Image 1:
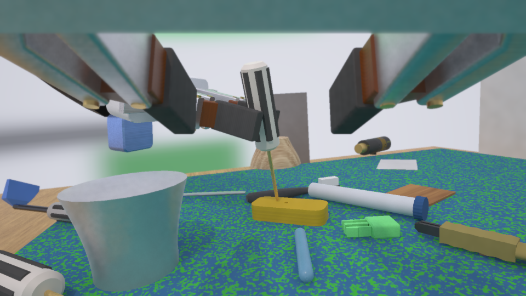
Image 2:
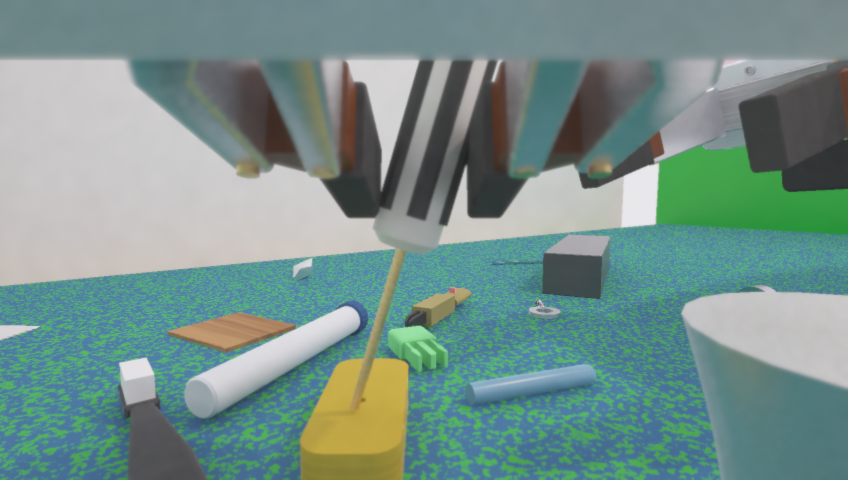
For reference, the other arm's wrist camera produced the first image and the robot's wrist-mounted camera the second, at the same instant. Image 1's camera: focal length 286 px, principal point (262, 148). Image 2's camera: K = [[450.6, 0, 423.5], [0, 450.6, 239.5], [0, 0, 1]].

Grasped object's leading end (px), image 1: (277, 200)
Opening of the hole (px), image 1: (286, 202)
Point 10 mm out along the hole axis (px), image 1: (285, 191)
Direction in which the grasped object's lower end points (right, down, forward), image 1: [0.17, 0.91, 0.39]
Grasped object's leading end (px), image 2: (354, 407)
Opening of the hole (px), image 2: (360, 399)
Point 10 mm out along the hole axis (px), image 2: (359, 370)
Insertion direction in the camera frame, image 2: [0.00, 0.99, 0.11]
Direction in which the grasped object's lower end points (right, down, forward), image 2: [-0.29, 0.95, 0.09]
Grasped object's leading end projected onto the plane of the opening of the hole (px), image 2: (354, 412)
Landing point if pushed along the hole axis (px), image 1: (277, 201)
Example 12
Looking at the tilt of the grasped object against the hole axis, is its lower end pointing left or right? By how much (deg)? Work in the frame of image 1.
5° right
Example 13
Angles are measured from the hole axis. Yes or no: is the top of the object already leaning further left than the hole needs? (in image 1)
yes
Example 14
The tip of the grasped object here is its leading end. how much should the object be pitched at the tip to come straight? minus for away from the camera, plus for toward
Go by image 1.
+16°
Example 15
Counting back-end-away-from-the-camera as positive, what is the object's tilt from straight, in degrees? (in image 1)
-16 degrees
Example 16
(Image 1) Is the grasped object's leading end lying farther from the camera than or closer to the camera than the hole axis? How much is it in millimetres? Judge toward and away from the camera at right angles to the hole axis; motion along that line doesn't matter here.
4 mm farther
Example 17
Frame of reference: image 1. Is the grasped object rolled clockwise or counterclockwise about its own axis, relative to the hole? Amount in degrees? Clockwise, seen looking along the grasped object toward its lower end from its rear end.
Can't tell exactly from this view: probably between 30° clockwise and 19° counterclockwise. A closer look or another angle would help.
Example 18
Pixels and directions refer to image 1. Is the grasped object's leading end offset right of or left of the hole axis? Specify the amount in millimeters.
8 mm left
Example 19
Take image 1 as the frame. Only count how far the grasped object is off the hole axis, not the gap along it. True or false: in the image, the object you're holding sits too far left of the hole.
True
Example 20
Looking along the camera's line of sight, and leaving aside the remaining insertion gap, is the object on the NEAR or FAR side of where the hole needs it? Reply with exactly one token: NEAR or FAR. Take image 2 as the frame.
NEAR
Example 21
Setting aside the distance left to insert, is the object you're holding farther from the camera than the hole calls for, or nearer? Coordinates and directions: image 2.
Nearer
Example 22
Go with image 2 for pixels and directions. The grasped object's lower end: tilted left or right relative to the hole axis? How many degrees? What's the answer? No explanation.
17° left
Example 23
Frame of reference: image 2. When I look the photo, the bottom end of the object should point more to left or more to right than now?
right
